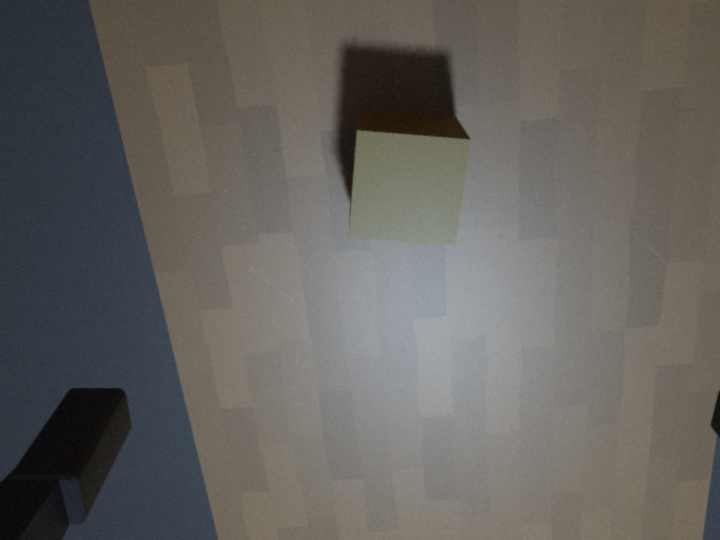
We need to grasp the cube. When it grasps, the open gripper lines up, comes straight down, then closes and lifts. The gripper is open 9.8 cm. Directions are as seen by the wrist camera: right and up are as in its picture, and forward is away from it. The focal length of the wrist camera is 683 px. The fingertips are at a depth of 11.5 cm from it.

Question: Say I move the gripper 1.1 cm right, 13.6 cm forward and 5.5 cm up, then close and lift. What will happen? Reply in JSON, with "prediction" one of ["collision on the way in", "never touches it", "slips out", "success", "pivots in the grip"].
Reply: {"prediction": "success"}
